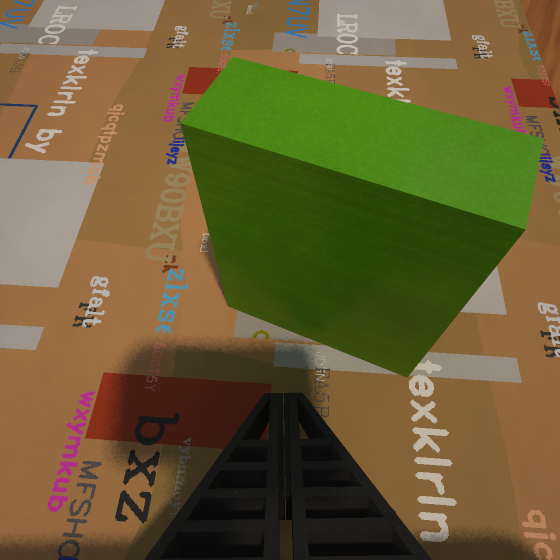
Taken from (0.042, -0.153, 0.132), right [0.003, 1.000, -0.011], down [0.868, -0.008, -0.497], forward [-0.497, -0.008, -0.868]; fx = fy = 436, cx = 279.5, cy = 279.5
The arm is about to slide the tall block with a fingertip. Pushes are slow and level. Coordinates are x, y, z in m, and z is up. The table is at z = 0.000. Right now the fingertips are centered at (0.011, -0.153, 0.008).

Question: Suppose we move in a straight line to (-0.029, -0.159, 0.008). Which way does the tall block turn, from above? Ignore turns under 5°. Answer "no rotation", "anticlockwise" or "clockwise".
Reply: clockwise

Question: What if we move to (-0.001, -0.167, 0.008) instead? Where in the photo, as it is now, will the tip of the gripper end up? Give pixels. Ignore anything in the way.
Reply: (237, 361)
